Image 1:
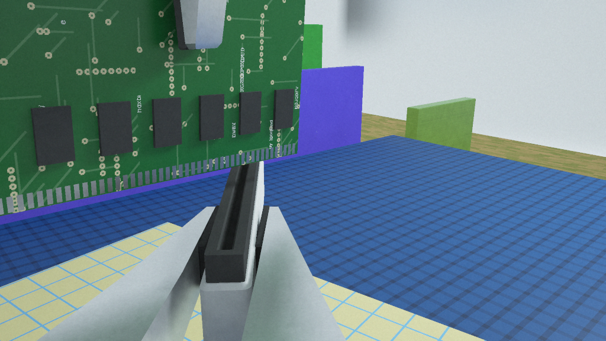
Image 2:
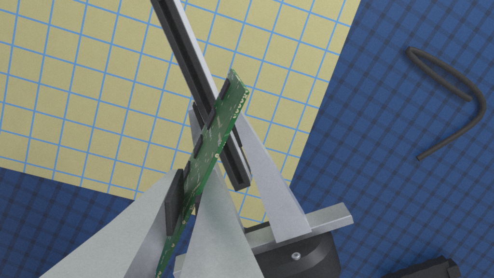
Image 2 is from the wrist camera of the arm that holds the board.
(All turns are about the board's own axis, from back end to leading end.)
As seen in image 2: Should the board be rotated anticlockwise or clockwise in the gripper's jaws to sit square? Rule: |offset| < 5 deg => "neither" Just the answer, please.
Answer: anticlockwise

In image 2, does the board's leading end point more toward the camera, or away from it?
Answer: away
